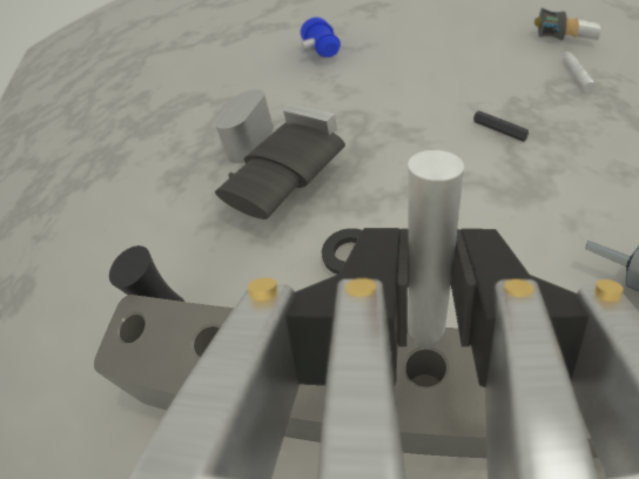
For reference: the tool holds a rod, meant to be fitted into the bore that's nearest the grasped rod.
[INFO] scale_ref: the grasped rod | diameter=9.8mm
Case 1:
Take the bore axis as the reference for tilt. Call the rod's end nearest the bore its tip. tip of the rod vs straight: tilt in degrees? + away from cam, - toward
-6.6°

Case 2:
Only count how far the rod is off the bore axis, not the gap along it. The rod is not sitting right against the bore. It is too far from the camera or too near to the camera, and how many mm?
Too far from the camera, by 5.4 mm.

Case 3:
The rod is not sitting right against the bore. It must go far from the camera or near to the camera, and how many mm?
Near to the camera, by 5.4 mm.

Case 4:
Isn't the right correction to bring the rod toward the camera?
Yes
